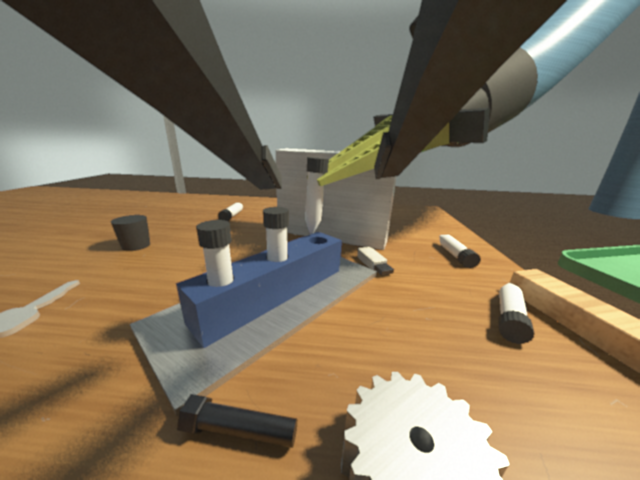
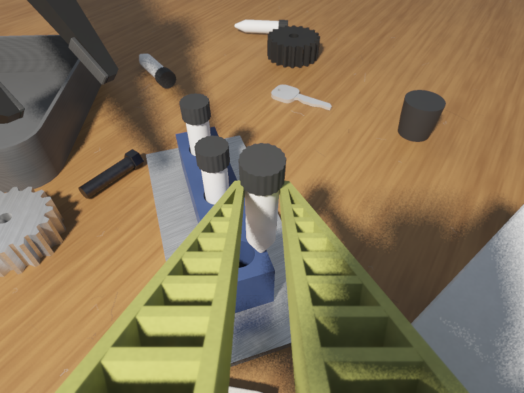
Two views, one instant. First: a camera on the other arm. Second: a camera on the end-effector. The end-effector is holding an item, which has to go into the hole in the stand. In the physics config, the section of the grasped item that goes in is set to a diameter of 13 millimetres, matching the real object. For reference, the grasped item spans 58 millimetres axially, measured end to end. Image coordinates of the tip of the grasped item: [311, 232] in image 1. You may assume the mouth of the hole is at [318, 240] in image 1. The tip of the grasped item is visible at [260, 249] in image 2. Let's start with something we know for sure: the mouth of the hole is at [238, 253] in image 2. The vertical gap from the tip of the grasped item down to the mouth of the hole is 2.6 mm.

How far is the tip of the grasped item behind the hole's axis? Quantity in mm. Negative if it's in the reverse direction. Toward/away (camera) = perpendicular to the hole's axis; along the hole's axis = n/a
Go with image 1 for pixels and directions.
8.8

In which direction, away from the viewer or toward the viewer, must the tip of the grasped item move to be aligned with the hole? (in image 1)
Toward

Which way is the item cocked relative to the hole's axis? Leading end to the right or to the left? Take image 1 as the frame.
Left

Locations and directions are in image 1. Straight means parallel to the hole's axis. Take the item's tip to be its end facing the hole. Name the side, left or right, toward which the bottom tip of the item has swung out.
left

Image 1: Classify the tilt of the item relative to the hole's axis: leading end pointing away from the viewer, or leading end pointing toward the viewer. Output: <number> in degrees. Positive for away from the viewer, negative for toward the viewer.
-2.6
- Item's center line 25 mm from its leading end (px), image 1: [314, 202]
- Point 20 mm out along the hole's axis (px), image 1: [319, 215]
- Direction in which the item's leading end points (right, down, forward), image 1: [-0.09, 0.94, 0.34]
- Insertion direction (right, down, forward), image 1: [-0.03, 0.92, 0.38]
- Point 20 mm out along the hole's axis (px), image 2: [236, 226]
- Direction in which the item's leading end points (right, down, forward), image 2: [-0.01, 0.63, 0.77]
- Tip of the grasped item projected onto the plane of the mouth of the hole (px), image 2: [260, 253]
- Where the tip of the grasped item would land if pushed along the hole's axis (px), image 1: [311, 235]

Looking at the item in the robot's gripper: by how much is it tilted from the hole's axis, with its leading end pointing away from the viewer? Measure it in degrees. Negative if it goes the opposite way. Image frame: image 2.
4.3

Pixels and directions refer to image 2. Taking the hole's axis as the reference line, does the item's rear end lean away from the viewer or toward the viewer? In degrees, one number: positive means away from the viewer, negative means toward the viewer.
-4.3
